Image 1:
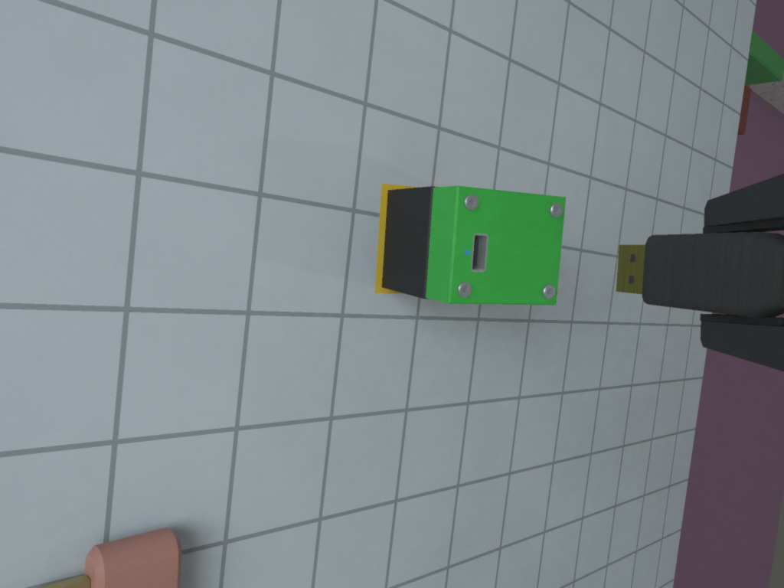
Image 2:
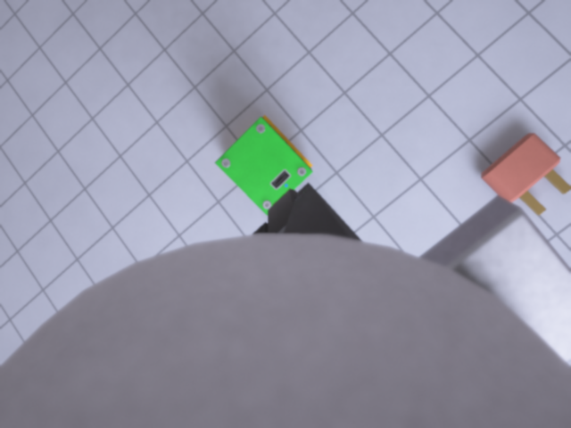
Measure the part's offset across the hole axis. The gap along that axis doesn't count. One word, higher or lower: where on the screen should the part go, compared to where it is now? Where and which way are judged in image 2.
higher

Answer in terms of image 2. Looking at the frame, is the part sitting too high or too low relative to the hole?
Too low

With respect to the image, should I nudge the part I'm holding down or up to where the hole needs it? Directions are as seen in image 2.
up

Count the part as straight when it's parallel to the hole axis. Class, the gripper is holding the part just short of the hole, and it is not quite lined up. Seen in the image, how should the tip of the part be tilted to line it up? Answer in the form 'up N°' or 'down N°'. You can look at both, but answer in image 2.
down 6°

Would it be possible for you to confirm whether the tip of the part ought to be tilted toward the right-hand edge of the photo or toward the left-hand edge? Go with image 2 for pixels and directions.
It ought to be tilted toward the right-hand edge.

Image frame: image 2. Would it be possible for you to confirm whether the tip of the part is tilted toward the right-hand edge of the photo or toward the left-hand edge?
It is tilted toward the left-hand edge.

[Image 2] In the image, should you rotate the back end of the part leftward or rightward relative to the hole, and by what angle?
Leftward, 2°

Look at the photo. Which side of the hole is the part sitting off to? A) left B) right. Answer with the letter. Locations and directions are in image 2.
B

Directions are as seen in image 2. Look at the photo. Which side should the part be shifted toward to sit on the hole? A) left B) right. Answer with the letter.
A
